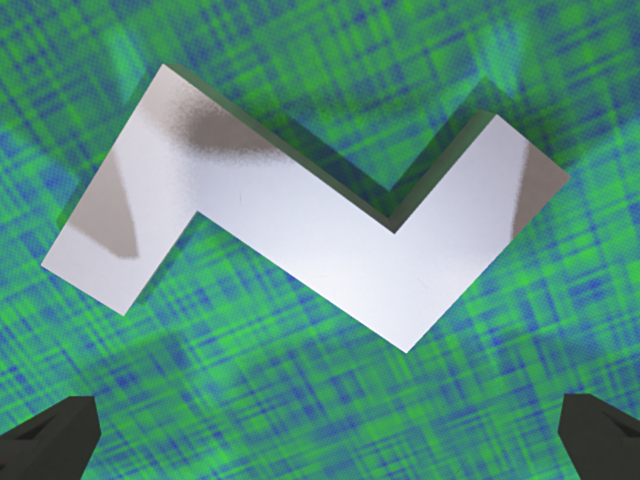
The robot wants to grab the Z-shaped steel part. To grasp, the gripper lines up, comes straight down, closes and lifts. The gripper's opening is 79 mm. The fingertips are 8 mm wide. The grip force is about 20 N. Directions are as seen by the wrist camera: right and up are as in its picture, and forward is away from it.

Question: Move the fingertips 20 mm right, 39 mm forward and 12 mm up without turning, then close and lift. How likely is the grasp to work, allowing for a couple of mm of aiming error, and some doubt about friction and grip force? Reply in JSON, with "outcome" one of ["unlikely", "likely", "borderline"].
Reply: {"outcome": "unlikely"}
